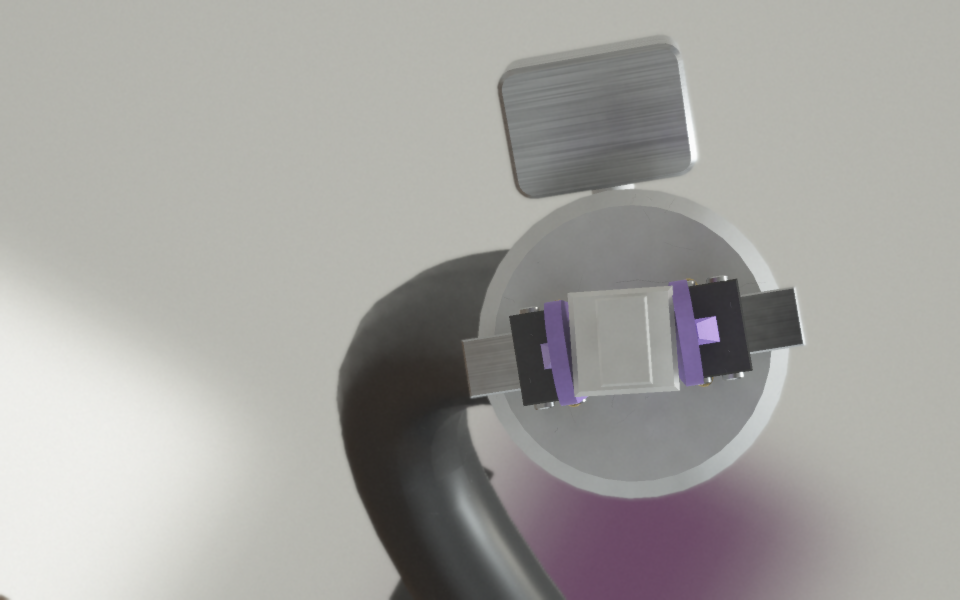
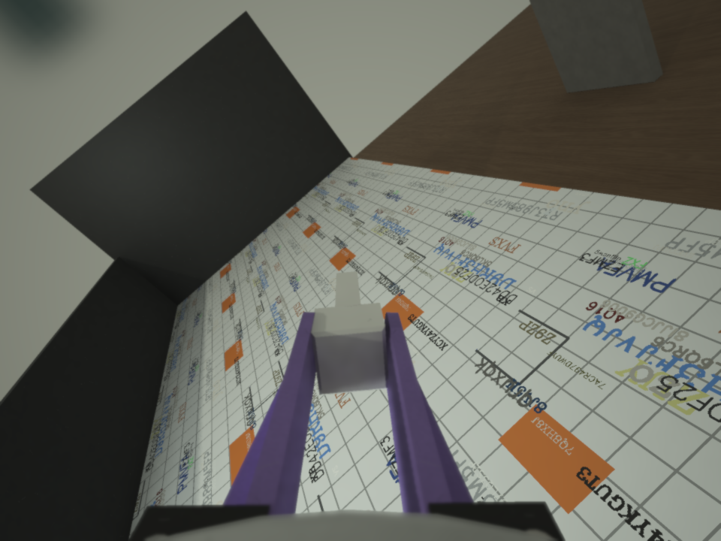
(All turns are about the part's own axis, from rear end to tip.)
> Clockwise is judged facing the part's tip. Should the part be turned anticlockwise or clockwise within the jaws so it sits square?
anticlockwise

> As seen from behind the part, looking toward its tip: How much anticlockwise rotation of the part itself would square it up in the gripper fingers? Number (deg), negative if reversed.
-5.4
